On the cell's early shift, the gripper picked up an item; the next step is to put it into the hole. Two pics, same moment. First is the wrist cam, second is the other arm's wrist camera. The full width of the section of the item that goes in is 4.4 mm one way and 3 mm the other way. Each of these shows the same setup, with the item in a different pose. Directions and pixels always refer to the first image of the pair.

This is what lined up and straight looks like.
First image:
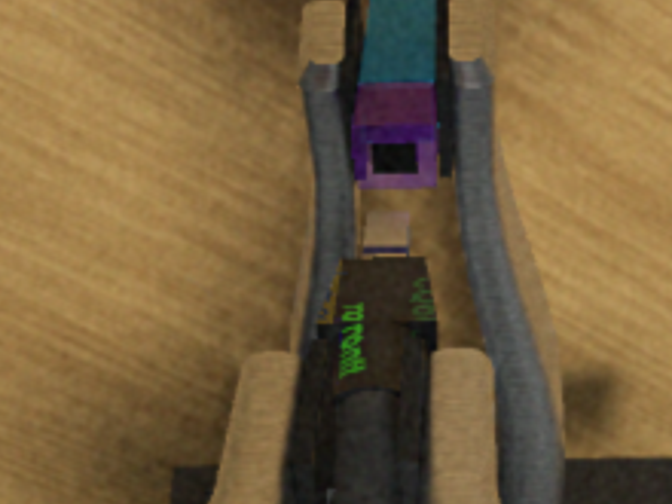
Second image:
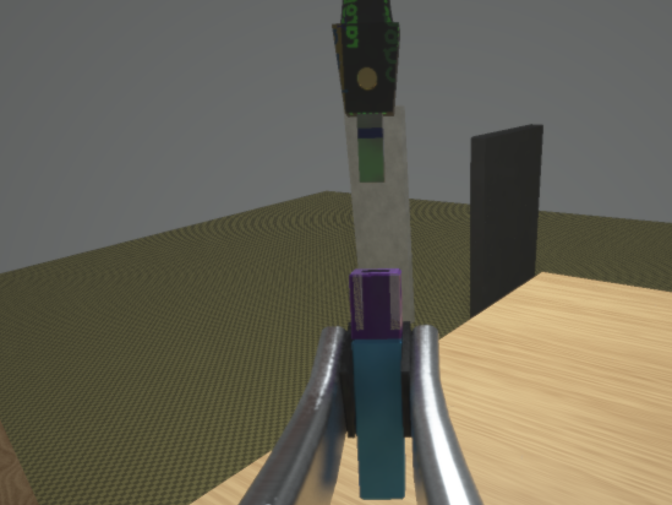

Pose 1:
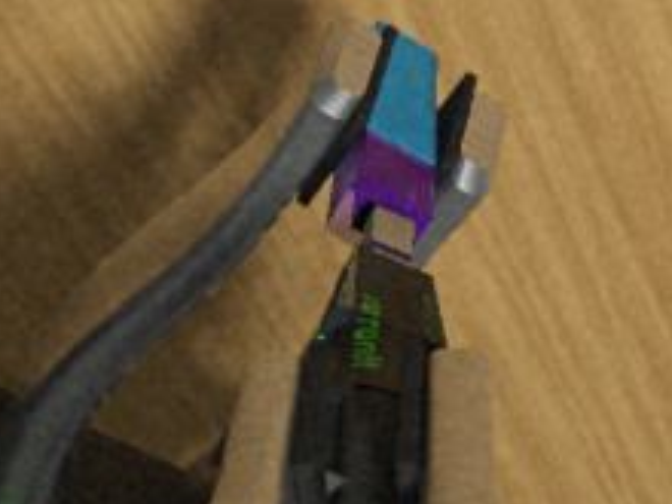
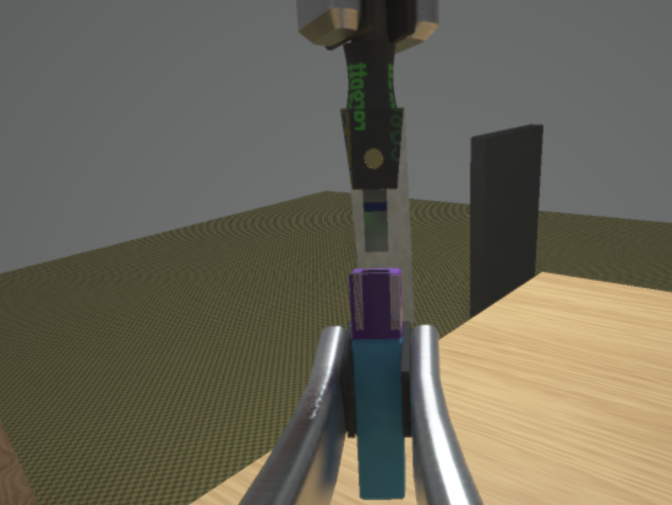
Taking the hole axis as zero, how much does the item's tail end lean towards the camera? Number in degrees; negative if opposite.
0.0
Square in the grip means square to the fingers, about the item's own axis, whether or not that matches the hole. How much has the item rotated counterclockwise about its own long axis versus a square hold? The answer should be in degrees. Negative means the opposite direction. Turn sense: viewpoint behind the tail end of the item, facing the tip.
-27.7
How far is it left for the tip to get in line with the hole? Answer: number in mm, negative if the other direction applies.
1.1
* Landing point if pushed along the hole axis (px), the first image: (390, 209)

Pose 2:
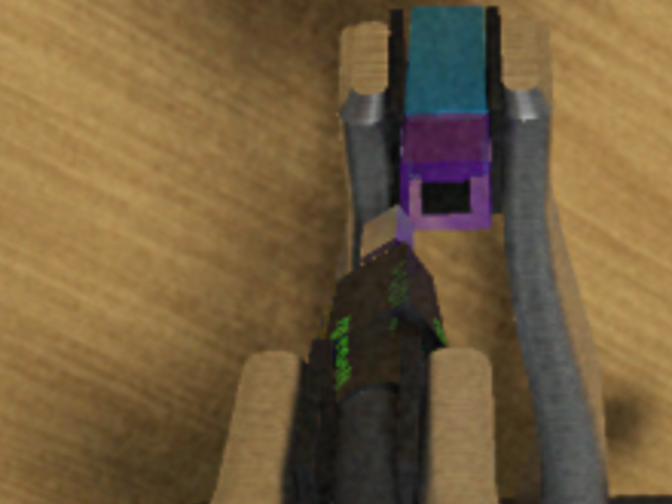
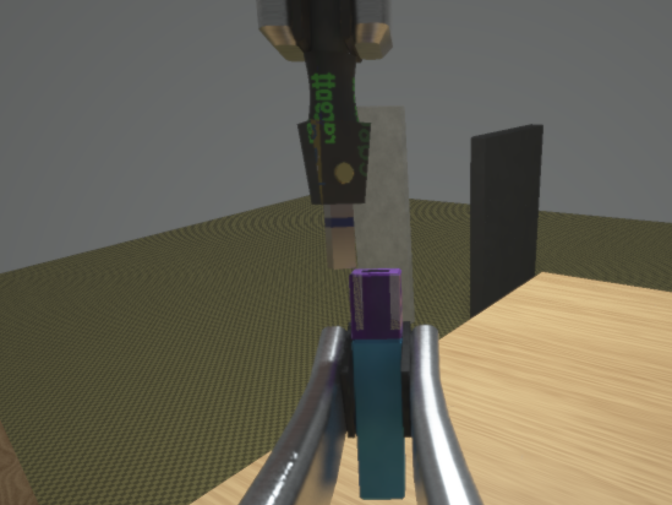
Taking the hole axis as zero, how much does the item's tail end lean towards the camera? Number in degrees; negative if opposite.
0.0
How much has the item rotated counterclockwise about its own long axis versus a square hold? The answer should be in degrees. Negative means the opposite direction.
31.8
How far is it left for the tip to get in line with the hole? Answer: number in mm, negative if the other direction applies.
-5.8
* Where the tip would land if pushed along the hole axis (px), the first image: (389, 220)

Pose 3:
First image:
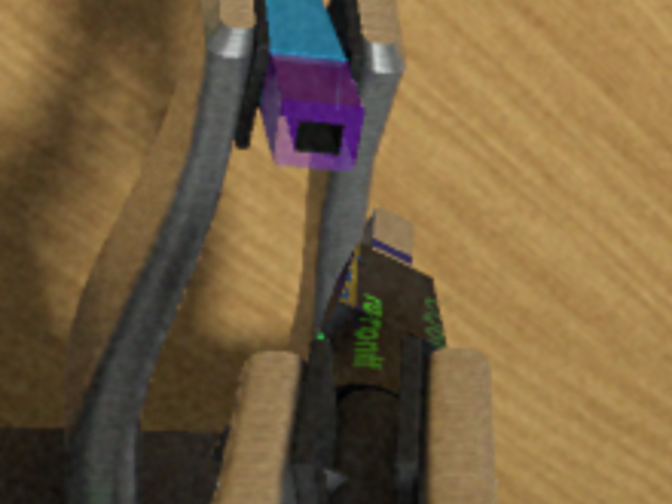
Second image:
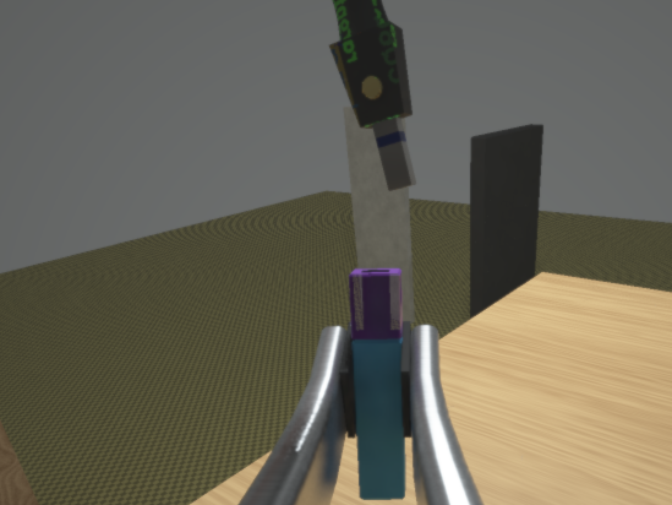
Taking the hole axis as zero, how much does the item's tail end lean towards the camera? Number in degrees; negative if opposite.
6.4
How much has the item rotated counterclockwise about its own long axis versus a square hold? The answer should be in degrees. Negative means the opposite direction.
-30.1
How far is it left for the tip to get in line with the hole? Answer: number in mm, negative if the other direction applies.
4.1
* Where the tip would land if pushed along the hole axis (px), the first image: (364, 157)

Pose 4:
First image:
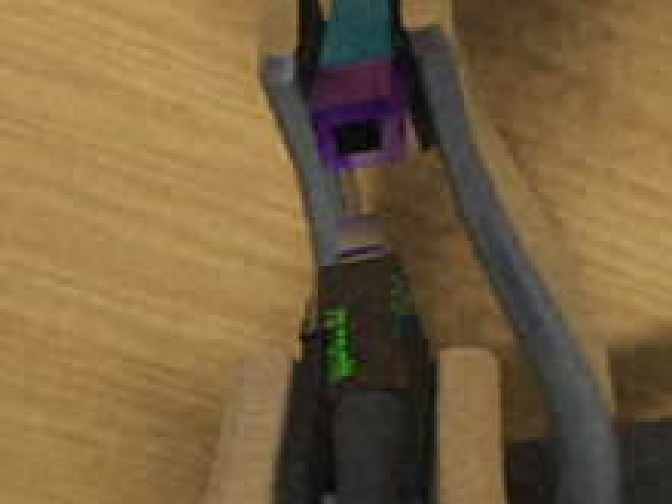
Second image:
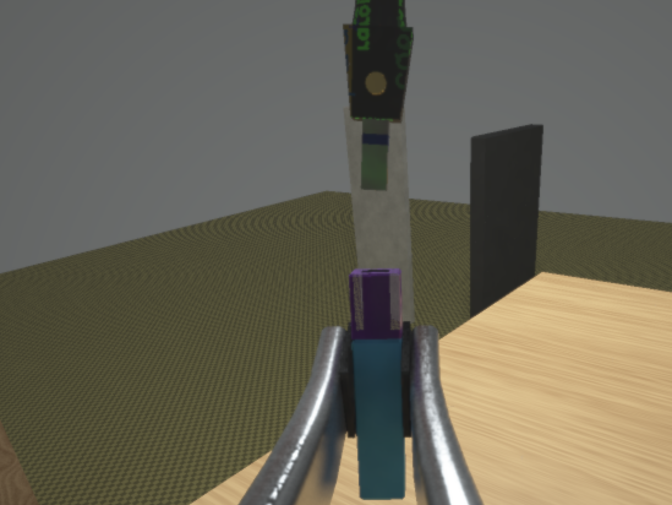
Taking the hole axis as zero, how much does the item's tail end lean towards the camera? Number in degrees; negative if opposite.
1.0
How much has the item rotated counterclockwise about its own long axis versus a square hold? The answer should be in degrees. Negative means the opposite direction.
9.1
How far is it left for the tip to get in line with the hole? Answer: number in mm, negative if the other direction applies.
1.8
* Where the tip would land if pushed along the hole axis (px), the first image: (368, 166)
